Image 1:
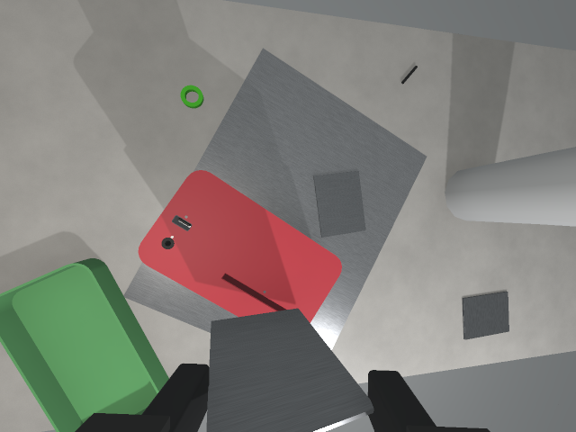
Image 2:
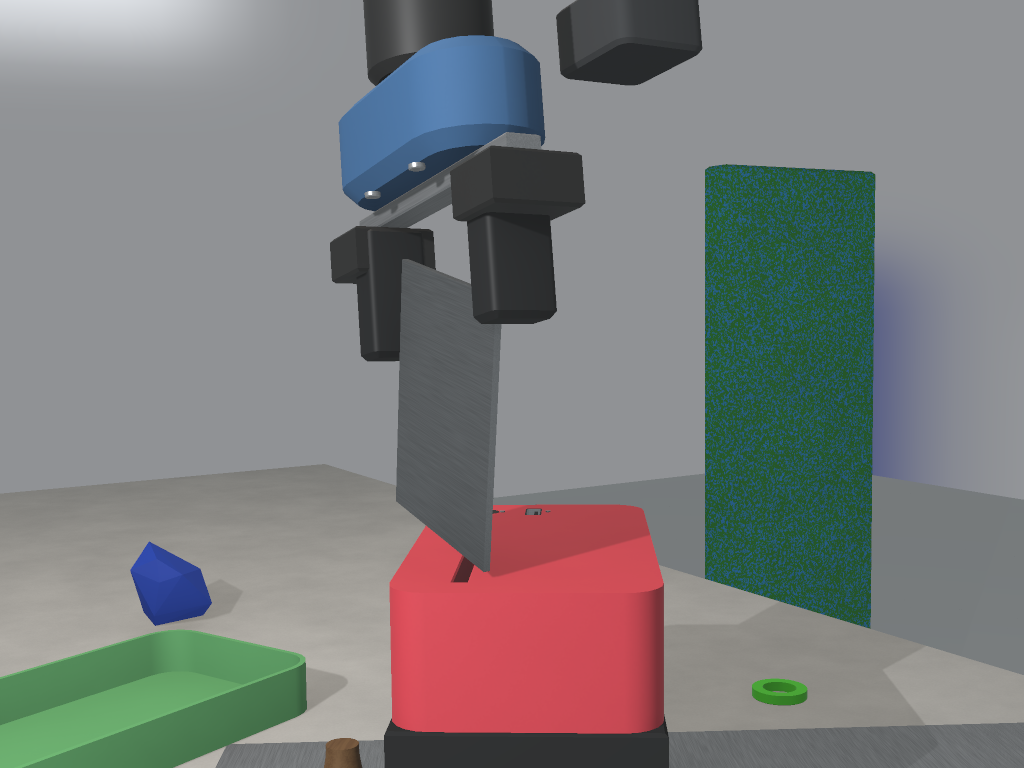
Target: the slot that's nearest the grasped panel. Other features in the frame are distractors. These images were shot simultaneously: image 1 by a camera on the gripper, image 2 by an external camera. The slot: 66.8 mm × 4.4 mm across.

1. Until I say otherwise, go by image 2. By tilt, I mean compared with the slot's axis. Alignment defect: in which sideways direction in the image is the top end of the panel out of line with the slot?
Right
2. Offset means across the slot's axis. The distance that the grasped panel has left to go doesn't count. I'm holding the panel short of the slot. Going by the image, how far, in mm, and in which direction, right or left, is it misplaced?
10 mm, left
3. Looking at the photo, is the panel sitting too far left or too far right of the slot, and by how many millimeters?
Too far left, 10 mm
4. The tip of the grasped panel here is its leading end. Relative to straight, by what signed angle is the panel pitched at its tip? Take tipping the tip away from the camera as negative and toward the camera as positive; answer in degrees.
-10°
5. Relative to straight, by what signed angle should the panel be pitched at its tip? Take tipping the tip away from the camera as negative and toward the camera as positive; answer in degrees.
+10°
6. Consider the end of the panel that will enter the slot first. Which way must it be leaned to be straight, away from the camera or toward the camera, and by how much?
Toward the camera, 10°
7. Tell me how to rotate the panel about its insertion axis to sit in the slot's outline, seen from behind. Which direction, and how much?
Clockwise, 32 degrees
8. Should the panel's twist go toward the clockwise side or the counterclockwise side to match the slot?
clockwise
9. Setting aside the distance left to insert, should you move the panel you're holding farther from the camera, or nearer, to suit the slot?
Farther
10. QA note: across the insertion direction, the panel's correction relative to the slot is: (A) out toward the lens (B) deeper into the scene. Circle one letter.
B
